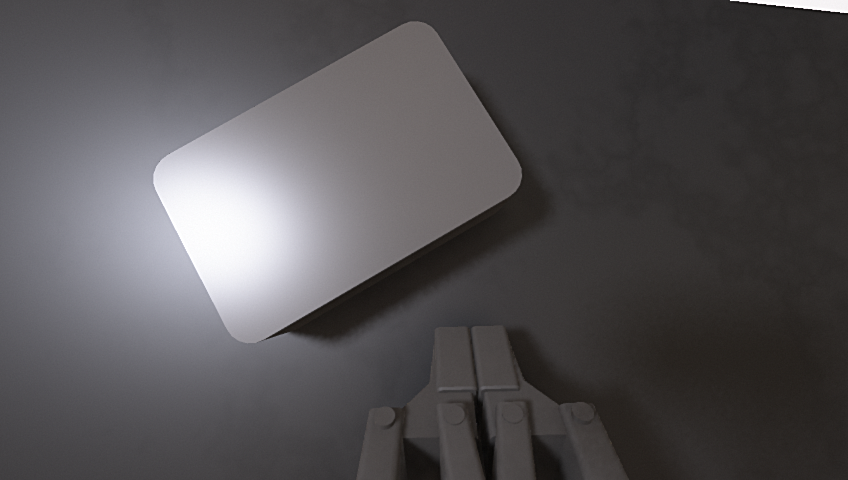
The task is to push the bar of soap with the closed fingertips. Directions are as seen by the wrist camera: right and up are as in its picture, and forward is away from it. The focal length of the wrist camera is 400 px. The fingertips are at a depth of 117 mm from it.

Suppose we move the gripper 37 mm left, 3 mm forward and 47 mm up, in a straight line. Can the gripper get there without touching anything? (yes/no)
no

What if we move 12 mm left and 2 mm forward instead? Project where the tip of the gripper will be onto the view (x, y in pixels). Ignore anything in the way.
(428, 351)

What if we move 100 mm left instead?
(126, 353)

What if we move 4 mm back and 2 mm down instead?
(470, 364)
